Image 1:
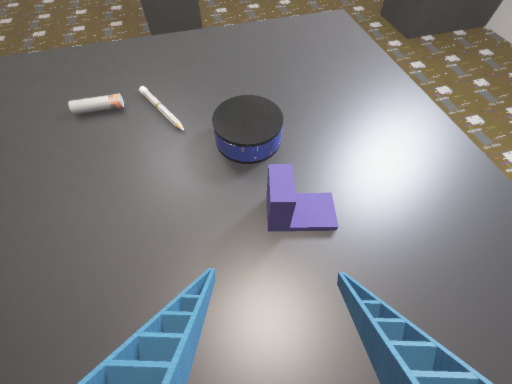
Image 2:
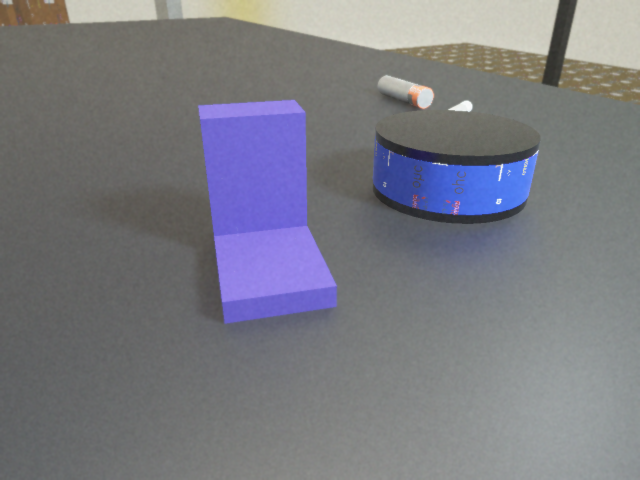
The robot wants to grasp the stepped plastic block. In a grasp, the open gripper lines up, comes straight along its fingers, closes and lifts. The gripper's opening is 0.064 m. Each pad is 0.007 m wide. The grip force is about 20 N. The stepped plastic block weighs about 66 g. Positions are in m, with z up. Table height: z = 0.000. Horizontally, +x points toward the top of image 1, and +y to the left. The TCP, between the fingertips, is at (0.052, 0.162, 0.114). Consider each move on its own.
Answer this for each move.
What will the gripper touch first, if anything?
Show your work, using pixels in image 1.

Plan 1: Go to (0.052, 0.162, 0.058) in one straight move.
Path of the gripper's tip: (276, 276) to (270, 298)
Height above the table: 0.114 m to 0.058 m
Nothing is in the way.
Answer: Nothing

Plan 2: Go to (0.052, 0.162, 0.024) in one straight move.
Path of the gripper's tip: (276, 276) to (268, 307)
Height above the table: 0.114 m to 0.024 m
Nothing is in the way.
Answer: Nothing

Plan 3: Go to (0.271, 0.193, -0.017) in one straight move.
Path of the gripper's tip: (276, 276) to (240, 141)
Height above the table: 0.114 m to -0.017 m
After 0.102 m, a finger hits the stepped plastic block at (290, 196).
Answer: The stepped plastic block

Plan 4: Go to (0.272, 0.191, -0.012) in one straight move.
Path of the gripper's tip: (276, 276) to (241, 138)
Height above the table: 0.114 m to -0.012 m
After 0.105 m, a finger hits the stepped plastic block at (290, 192).
Answer: The stepped plastic block

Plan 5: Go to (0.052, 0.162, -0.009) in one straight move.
Path of the gripper's tip: (276, 276) to (267, 313)
Height above the table: 0.114 m to -0.009 m
After 0.113 m, a finger hits the table at (231, 313).
Answer: The table
